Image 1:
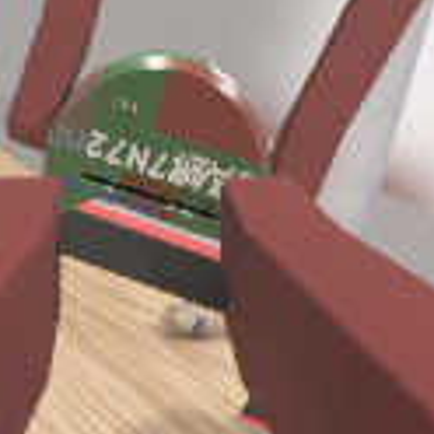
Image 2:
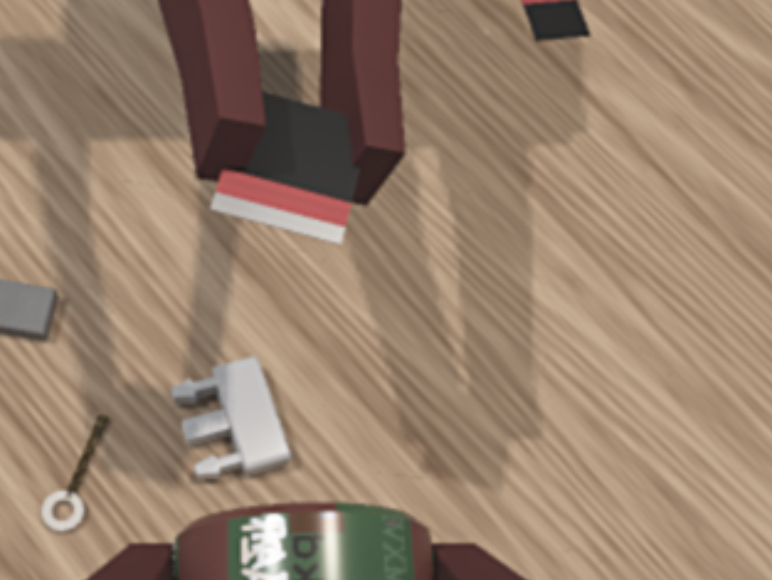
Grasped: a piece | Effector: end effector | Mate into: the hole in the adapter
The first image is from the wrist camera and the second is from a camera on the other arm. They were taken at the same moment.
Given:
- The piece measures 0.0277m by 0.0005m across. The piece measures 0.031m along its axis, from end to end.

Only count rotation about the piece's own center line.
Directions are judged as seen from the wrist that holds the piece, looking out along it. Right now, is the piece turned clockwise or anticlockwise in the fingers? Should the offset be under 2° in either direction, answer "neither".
clockwise
